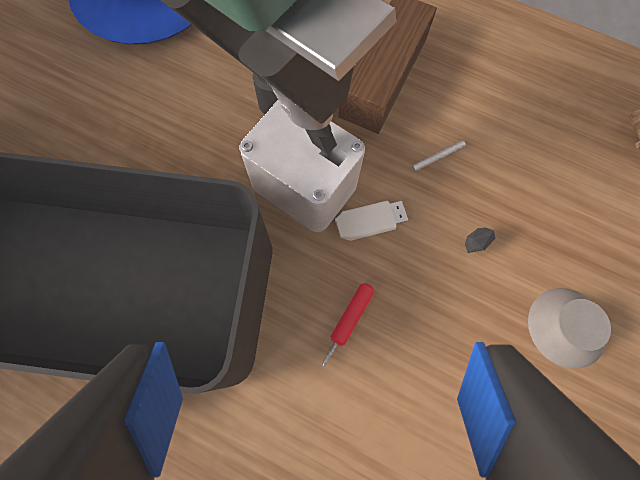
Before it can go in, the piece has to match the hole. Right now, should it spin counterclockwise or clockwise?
counterclockwise
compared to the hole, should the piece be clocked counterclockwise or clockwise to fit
counterclockwise
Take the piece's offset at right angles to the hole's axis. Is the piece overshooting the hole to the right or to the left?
left
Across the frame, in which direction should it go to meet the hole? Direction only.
right
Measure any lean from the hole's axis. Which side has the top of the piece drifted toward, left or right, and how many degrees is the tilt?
Left, 15°
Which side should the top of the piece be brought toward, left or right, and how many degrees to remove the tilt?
Right, 15°
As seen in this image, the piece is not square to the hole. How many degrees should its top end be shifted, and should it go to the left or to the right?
15 degrees, to the right
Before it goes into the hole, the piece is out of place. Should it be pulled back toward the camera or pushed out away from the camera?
Pulled back
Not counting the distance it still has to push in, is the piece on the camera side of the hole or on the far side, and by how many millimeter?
On the far side, 3.1 mm.
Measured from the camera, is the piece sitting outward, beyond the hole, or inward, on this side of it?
Outward
